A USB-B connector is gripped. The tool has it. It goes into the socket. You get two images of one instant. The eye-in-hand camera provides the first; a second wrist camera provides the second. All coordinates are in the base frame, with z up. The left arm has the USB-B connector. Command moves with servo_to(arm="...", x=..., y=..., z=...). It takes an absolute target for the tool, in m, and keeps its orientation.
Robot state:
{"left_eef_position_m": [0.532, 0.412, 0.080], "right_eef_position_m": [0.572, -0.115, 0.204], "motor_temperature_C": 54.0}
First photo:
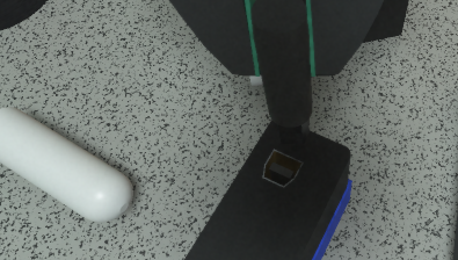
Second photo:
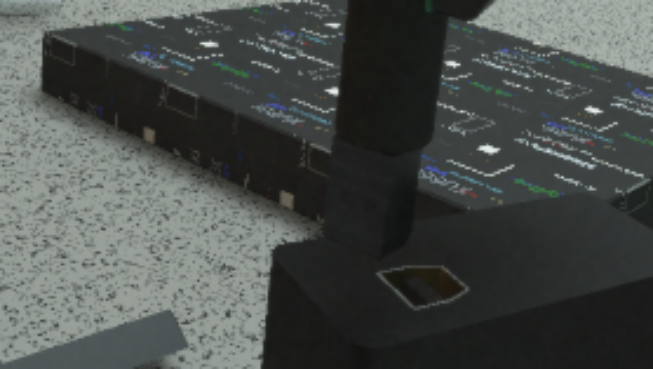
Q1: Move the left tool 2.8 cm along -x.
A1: servo_to(arm="left", x=0.504, y=0.412, z=0.080)
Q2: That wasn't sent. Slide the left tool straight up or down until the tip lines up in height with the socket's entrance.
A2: servo_to(arm="left", x=0.532, y=0.412, z=0.073)
